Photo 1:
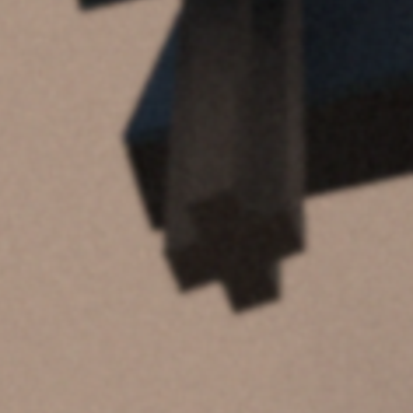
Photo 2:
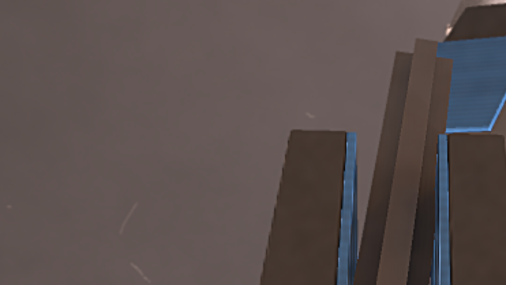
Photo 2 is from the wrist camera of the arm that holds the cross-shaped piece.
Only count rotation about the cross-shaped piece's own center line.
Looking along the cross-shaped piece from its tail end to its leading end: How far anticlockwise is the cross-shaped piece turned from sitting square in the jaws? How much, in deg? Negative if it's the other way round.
-5
